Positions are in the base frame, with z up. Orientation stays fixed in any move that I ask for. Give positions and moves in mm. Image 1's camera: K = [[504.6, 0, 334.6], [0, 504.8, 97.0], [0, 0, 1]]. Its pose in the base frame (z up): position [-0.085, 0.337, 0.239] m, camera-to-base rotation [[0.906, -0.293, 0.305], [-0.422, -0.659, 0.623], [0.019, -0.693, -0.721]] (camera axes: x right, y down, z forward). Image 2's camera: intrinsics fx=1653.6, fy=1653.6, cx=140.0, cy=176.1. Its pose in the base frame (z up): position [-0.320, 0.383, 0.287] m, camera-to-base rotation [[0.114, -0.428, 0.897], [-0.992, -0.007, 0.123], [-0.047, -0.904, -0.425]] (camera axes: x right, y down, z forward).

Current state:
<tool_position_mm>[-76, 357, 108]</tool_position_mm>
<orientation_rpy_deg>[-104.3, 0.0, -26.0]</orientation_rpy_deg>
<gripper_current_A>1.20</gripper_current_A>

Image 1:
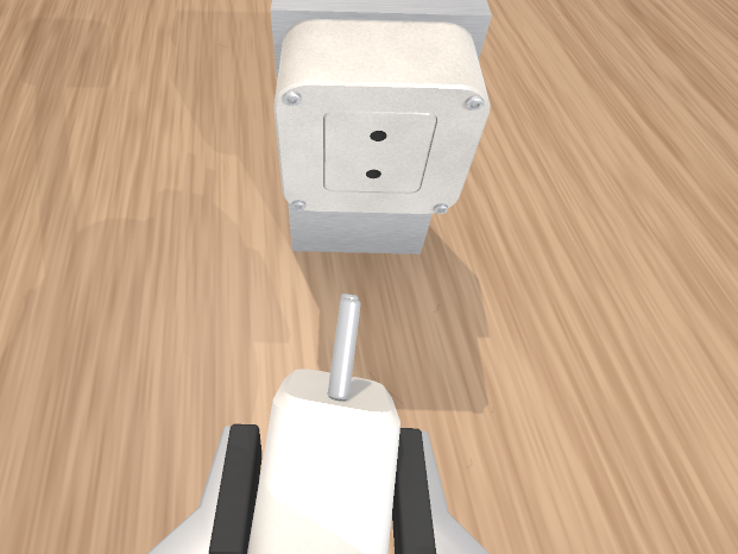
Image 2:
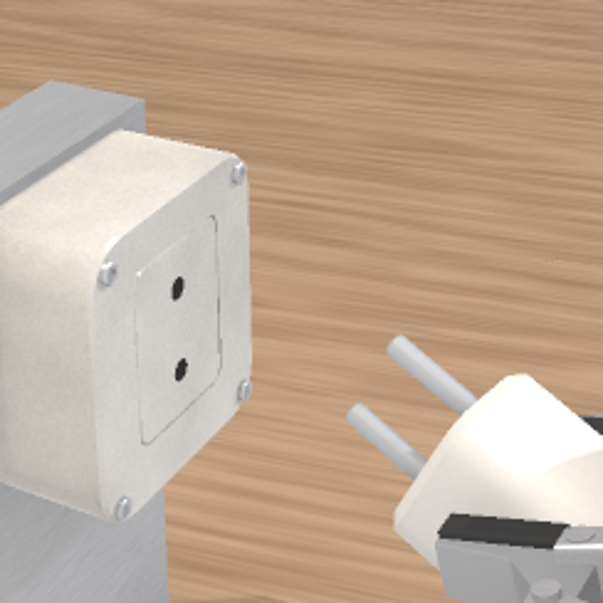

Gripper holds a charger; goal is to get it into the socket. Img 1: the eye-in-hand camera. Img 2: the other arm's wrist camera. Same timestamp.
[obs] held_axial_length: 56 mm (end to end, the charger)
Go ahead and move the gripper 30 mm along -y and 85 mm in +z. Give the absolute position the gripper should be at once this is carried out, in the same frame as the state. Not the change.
[-76, 327, 193]

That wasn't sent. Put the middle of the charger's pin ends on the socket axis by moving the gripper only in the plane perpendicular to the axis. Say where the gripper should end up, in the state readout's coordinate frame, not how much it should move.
[-69, 353, 101]
